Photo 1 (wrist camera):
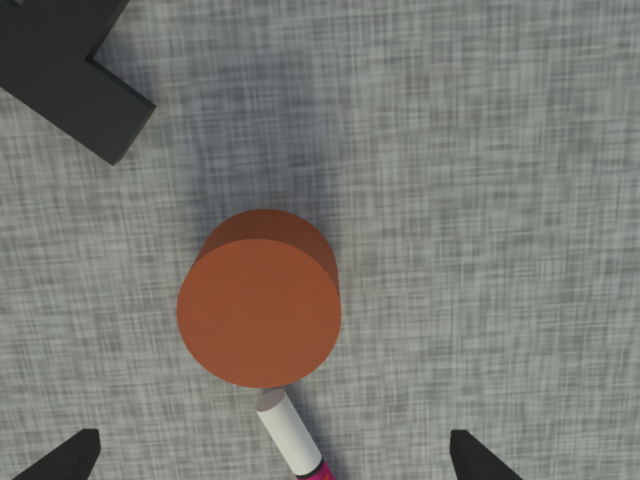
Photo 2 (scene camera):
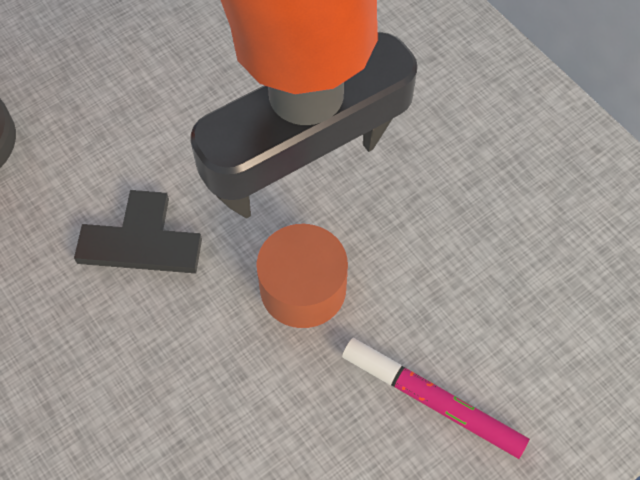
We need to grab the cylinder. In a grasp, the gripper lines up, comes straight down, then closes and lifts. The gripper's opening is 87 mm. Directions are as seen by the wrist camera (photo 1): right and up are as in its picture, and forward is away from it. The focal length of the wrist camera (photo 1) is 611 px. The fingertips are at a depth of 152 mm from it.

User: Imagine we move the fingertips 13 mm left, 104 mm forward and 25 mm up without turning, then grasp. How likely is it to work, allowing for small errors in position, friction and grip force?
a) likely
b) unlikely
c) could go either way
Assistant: a

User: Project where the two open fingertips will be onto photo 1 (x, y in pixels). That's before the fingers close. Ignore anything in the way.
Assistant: (159, 298) and (367, 299)

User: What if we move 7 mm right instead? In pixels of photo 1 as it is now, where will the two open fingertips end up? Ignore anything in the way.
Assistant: (129, 439) and (479, 440)

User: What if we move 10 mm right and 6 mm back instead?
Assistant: (132, 447) and (496, 448)

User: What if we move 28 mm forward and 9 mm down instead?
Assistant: (133, 440) and (430, 440)

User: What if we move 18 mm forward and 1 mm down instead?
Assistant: (122, 422) and (436, 423)

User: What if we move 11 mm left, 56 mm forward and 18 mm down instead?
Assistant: (125, 437) and (381, 437)

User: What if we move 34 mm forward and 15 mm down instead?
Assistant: (139, 454) and (426, 454)

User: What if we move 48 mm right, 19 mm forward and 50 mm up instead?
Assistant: (296, 237) and (607, 239)

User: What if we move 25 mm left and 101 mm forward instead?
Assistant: (128, 360) and (338, 360)
